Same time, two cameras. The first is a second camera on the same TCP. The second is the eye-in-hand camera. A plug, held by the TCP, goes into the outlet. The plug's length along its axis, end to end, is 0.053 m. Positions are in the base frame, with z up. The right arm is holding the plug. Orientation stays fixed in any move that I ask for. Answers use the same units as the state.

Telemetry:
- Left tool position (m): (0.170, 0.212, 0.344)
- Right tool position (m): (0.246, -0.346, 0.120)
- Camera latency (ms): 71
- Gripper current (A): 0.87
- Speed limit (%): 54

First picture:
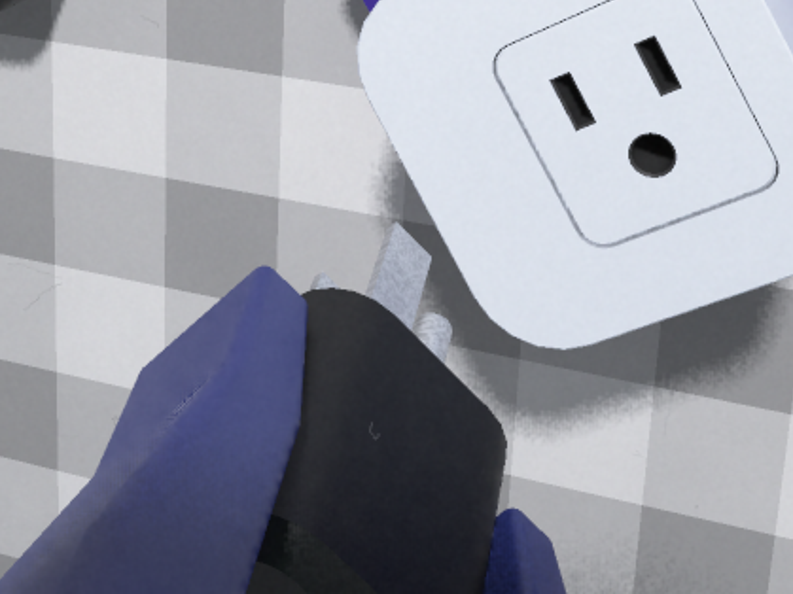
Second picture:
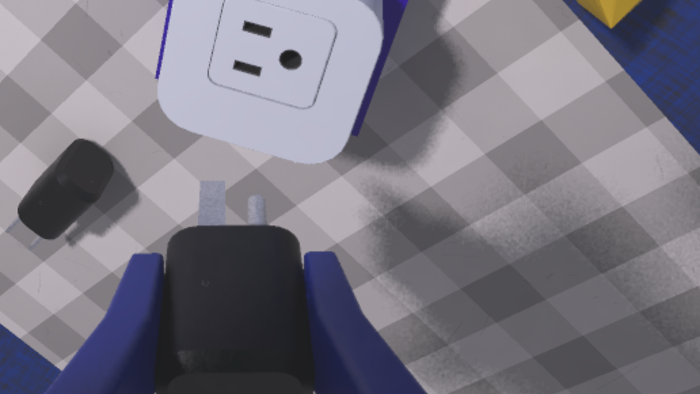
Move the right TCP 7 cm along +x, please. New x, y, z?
(0.316, -0.346, 0.120)

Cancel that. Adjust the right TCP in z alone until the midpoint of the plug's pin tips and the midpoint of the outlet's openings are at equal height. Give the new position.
(0.246, -0.346, 0.090)
